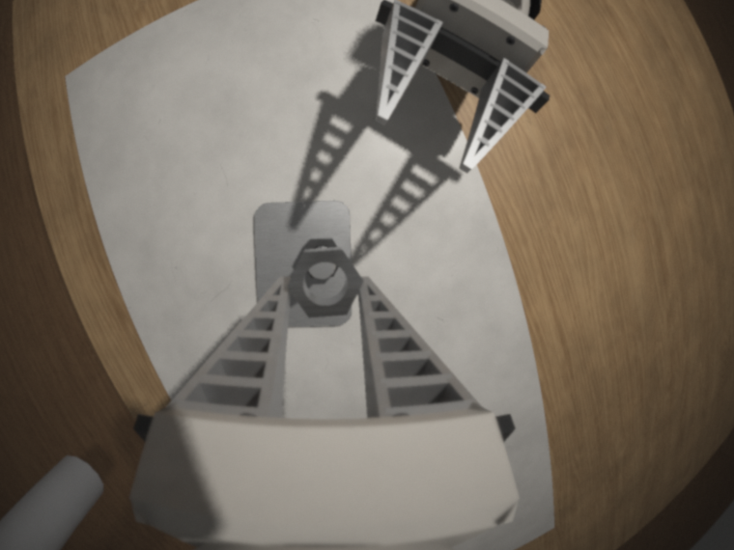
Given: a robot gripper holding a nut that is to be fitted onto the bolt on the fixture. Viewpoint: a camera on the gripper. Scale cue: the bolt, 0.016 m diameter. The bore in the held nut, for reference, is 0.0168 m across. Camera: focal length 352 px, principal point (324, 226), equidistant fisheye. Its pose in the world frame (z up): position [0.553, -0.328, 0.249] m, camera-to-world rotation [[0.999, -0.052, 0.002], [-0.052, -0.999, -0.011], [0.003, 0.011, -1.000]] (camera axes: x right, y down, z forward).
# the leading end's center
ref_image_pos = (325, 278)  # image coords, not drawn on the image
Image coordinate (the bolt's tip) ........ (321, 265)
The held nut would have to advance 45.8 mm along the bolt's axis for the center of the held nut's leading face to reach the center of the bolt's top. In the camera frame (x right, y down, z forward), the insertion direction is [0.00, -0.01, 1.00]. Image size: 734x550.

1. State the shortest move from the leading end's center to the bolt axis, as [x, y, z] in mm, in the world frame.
[-1.9, -0.2, 0.0]
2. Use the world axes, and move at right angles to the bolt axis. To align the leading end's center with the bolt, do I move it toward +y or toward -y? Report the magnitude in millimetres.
0.2 mm -y
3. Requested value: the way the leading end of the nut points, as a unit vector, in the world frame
[0.00, 0.00, -1.00]
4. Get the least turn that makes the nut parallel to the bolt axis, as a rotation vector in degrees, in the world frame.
[0, 0, 0]
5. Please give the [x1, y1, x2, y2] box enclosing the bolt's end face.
[308, 252, 334, 278]
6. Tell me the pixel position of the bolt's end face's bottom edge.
(321, 278)
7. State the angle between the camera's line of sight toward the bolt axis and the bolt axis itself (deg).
7
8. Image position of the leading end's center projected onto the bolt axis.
(320, 279)
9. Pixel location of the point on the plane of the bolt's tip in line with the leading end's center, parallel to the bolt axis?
(324, 265)
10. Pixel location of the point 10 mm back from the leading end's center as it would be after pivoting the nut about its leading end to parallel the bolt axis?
(325, 282)
